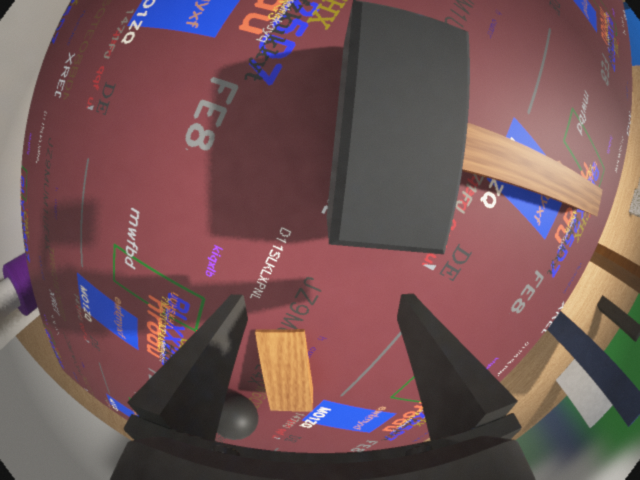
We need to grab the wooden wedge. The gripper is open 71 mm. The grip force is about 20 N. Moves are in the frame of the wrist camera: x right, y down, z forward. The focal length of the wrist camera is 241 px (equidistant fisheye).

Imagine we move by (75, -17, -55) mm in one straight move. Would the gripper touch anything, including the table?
No
